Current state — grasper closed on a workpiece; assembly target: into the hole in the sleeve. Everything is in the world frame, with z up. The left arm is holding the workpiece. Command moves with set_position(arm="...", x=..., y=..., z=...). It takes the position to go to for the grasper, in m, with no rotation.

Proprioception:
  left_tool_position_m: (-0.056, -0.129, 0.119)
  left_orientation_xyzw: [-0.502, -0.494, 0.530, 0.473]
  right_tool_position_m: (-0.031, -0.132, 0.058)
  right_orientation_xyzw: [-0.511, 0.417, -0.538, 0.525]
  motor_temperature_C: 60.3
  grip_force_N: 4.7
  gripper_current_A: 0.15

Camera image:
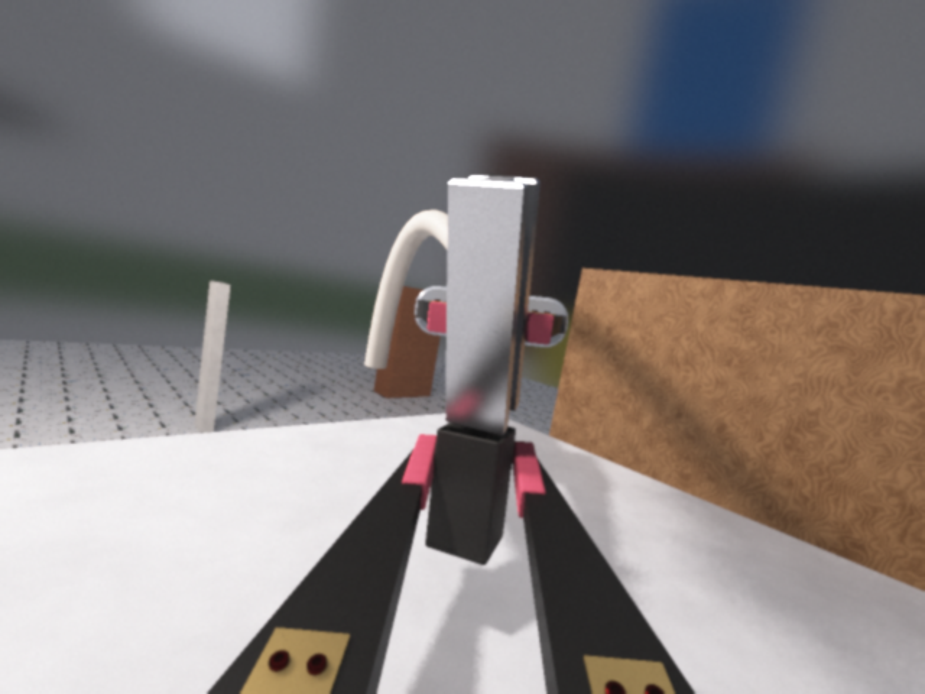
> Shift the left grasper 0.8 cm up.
set_position(arm="left", x=-0.056, y=-0.129, z=0.127)
